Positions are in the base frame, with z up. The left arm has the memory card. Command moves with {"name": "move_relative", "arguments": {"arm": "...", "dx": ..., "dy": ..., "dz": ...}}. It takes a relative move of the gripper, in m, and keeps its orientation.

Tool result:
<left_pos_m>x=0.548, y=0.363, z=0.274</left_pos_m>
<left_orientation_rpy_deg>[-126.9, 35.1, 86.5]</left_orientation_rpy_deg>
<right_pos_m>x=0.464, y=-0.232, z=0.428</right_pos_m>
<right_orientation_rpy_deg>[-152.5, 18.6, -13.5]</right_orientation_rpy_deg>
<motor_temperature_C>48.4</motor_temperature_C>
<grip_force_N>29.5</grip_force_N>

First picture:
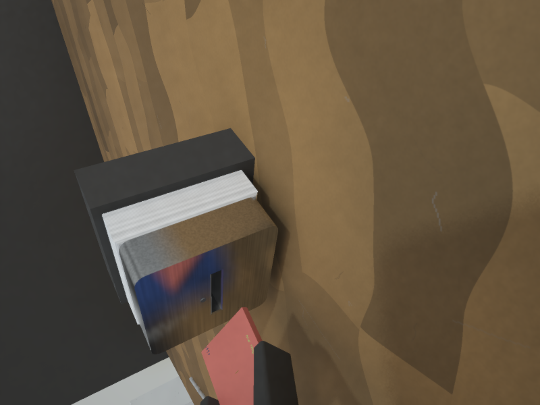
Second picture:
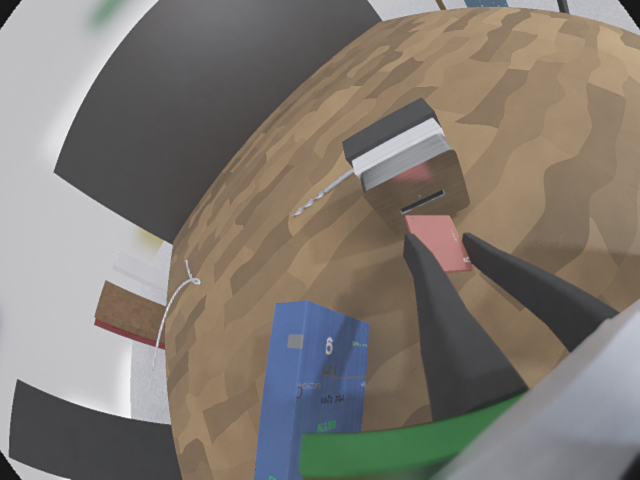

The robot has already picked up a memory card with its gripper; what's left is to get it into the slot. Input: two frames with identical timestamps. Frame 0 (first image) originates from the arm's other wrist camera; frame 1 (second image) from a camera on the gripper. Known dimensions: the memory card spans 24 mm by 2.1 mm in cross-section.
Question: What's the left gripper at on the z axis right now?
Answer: 0.274 m
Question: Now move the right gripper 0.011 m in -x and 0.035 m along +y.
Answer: {"name": "move_relative", "arguments": {"arm": "right", "dx": -0.011, "dy": 0.035, "dz": 0.000}}
